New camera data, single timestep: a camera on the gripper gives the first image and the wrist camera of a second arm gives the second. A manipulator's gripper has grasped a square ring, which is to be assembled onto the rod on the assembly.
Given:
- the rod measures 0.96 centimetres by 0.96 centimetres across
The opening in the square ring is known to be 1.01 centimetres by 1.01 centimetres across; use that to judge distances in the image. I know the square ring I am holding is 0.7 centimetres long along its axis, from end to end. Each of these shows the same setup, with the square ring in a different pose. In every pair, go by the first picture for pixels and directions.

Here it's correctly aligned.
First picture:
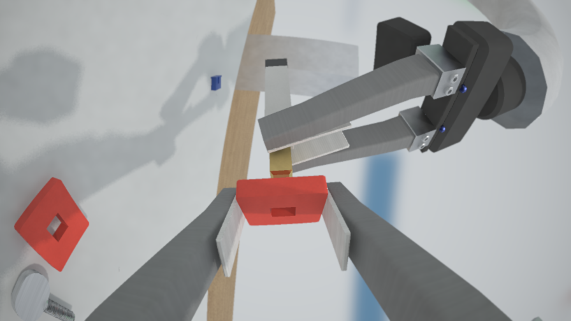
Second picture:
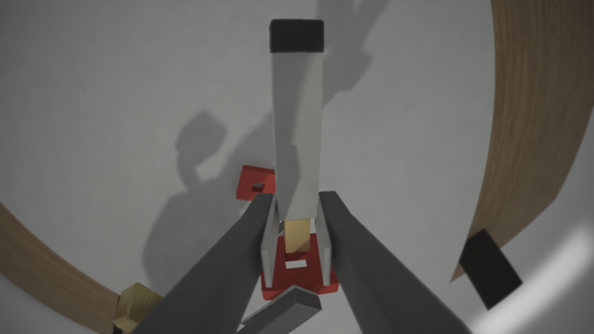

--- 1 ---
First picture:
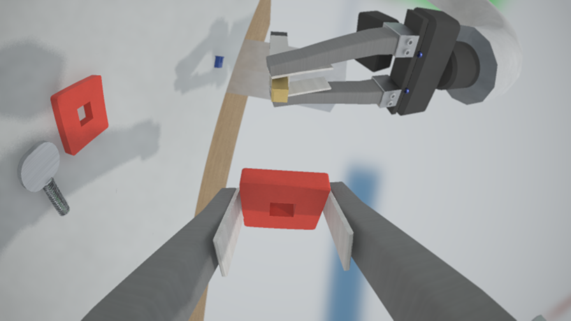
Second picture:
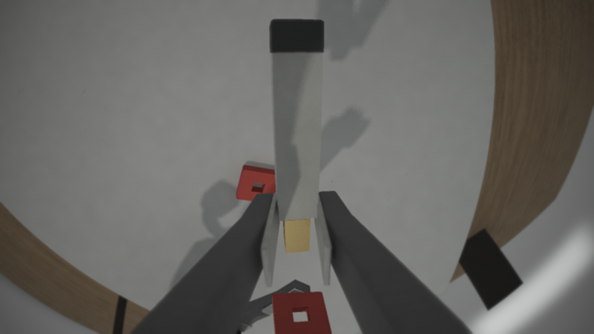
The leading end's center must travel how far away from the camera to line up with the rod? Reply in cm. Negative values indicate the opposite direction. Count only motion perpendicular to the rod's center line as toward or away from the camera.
-0.3
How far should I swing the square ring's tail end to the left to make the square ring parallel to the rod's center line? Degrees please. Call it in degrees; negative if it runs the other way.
-2
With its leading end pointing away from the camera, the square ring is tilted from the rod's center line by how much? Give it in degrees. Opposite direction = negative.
8
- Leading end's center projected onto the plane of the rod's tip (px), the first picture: [279, 100]
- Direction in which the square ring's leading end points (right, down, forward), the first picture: [0.01, -0.72, 0.70]

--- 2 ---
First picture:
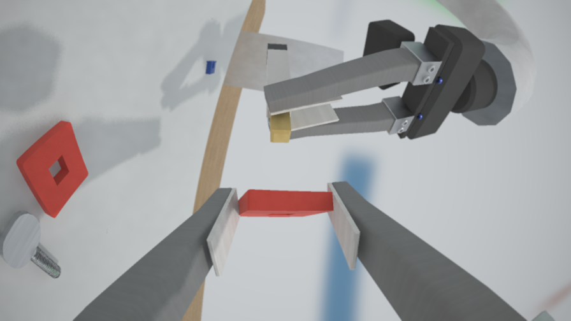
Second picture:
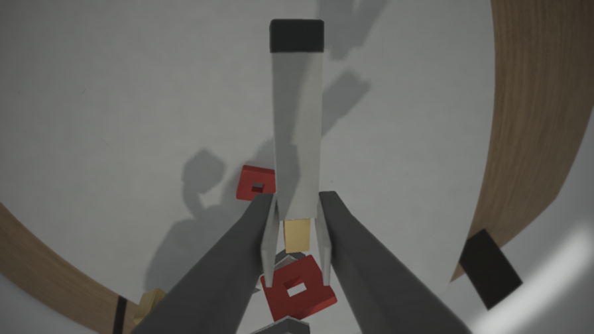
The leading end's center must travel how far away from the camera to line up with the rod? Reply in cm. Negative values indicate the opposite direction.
0.1
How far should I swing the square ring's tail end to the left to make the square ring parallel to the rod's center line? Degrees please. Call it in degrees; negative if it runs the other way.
-2
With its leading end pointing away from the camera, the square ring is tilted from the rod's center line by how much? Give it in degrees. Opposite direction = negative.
-16
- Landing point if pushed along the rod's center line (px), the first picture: [277, 137]
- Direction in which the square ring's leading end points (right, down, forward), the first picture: [-0.02, -0.95, 0.30]

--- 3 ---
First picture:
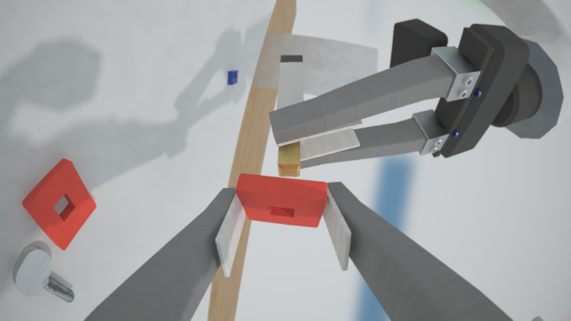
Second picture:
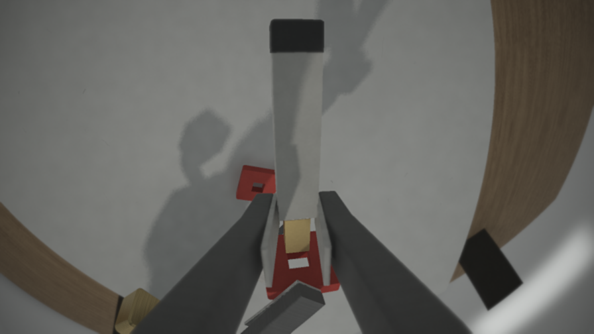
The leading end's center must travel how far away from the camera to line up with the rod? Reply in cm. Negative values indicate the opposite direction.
-0.2
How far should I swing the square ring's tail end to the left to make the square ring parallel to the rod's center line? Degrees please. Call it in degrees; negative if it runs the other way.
-6
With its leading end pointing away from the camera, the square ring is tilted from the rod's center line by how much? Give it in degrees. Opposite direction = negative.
0
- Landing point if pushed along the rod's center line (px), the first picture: [284, 174]
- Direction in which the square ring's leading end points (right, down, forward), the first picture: [0.13, -0.83, 0.54]

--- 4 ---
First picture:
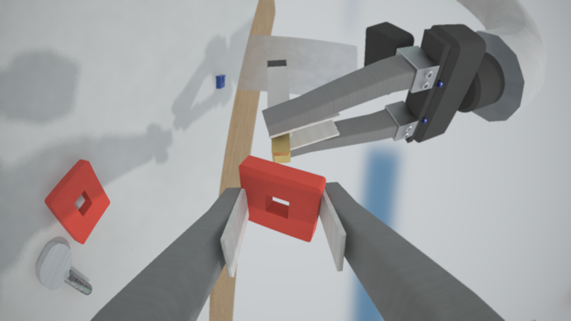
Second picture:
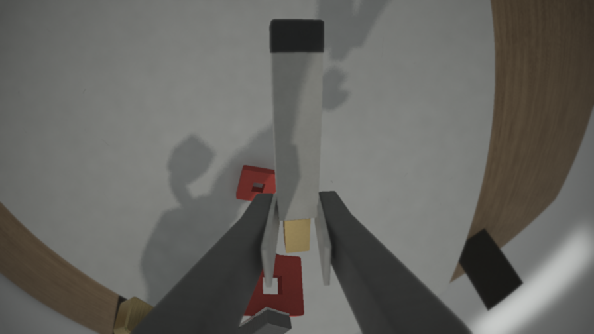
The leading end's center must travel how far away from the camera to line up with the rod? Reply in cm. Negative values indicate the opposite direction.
1.2
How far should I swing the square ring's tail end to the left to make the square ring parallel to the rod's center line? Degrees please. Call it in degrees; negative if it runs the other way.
-25
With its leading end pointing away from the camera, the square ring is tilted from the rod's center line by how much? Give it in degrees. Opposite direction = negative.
22
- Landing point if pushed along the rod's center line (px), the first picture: [281, 145]
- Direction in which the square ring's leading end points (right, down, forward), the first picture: [0.39, -0.53, 0.75]
